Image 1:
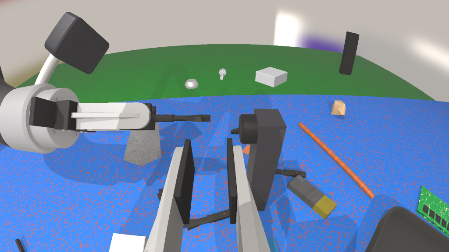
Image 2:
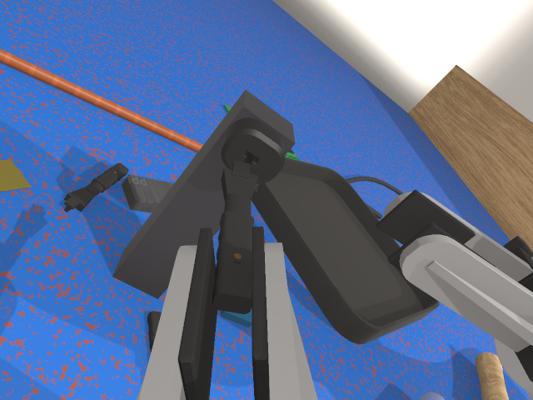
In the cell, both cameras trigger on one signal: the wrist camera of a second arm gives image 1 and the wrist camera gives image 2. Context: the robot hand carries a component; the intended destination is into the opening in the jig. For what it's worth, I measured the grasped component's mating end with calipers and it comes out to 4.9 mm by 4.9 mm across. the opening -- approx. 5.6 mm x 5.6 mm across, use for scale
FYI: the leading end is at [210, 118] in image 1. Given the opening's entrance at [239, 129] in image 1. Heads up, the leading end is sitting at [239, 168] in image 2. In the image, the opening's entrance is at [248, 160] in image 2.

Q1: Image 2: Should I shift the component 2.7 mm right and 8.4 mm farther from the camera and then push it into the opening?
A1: Not yet. Turn the component 22.4° clockwise, as seen from its rear end. Then make that move, and push it straight in.

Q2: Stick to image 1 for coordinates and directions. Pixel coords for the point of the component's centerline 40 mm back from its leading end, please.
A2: [158, 118]

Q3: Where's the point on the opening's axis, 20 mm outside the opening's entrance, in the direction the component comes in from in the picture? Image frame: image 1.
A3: [212, 129]

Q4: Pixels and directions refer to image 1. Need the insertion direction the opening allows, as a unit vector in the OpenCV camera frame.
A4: [1.00, 0.00, 0.03]

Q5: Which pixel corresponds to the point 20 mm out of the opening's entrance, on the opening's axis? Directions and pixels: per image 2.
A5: [246, 189]

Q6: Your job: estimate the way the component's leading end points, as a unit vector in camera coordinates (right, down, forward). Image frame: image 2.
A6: [-0.03, -0.54, 0.84]

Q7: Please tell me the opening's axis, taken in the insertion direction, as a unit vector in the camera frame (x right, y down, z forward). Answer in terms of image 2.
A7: [-0.01, -0.54, 0.84]

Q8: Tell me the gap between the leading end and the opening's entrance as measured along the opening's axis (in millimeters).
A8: 21.7 mm

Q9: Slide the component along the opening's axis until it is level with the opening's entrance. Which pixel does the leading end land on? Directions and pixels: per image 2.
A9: [242, 138]

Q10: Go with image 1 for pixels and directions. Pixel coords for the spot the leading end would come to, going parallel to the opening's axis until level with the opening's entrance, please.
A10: [239, 118]

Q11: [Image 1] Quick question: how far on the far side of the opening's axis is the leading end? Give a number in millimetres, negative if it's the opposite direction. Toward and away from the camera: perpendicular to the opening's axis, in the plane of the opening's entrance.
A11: 2.5
